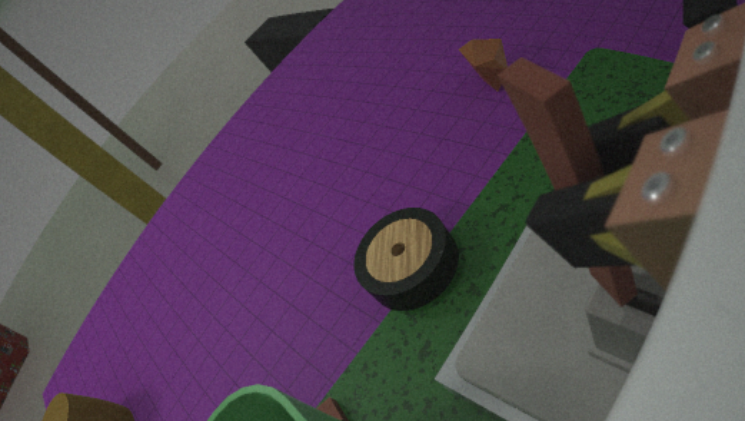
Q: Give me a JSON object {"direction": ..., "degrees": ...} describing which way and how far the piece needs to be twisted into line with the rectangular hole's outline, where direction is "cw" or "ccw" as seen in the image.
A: {"direction": "ccw", "degrees": 26}
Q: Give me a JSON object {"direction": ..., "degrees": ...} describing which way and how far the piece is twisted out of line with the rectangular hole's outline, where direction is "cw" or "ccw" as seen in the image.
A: {"direction": "cw", "degrees": 26}
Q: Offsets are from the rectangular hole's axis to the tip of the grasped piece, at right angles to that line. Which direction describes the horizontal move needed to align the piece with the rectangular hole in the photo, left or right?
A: Right
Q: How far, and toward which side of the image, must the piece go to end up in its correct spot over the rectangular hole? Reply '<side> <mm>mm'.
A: right 7.2mm
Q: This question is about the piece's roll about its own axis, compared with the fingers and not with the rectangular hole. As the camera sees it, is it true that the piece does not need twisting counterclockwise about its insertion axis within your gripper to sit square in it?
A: No
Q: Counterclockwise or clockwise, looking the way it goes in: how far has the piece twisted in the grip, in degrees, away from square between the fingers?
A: clockwise, 26 degrees
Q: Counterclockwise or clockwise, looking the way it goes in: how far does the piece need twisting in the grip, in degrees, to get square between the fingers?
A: counterclockwise, 26 degrees
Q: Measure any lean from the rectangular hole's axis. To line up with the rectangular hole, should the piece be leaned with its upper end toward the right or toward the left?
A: Its upper end should be leaned toward the right.
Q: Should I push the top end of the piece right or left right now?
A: Right
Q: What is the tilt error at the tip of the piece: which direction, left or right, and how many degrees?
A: Right, 4°
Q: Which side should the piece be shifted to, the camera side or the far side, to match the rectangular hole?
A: The camera side, 4.3 mm.
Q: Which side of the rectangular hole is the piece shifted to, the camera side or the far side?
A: The far side, 4.3 mm.
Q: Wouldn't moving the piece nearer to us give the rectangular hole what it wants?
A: Yes
